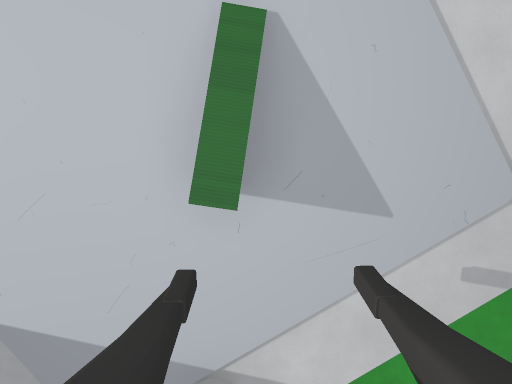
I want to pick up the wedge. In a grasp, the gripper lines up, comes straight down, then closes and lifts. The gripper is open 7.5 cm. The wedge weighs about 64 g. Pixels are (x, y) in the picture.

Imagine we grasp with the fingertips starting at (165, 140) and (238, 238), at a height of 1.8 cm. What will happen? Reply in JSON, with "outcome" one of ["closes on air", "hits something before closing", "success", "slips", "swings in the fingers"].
{"outcome": "slips"}
